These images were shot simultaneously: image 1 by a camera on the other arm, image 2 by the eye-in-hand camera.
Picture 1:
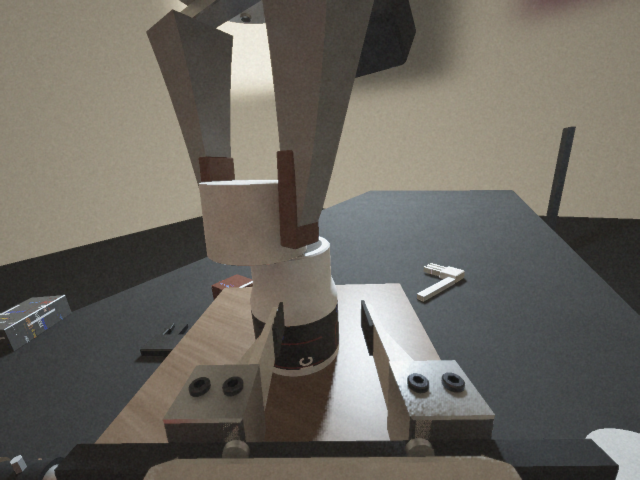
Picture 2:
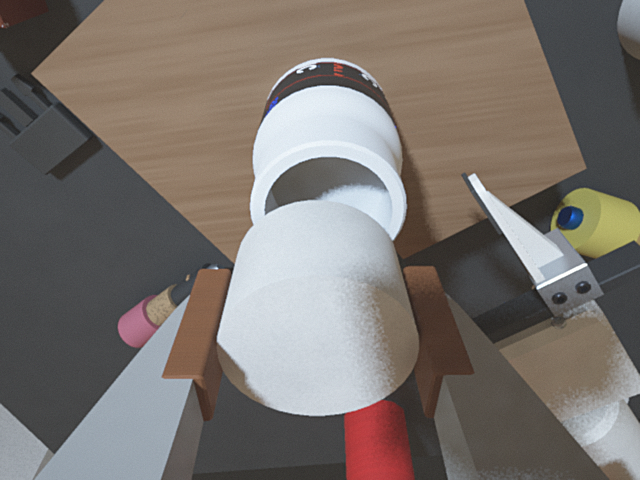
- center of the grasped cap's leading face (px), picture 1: (258, 249)
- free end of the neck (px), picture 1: (289, 245)
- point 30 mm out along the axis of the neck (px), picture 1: (283, 186)
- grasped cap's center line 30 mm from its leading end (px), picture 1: (254, 185)
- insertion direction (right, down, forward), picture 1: [0.07, 0.96, 0.29]
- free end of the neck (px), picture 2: (328, 214)
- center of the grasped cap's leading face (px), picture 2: (317, 269)
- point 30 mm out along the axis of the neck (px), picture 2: (329, 292)
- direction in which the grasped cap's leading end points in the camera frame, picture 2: [-0.01, -0.56, 0.83]
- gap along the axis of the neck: 3 mm
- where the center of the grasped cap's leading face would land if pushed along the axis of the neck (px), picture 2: (317, 264)
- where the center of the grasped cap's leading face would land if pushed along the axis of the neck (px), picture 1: (259, 254)

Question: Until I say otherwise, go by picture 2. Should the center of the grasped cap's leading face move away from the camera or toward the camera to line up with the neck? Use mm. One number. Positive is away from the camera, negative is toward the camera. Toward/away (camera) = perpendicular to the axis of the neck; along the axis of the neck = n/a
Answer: -18

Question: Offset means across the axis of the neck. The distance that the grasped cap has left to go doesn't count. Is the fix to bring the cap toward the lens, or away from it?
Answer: Toward the lens, 18 mm.

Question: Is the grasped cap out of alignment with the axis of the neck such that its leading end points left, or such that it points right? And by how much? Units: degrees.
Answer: left, 1.0°

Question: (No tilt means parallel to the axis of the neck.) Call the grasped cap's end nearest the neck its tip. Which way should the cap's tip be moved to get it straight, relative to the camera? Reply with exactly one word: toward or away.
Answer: toward
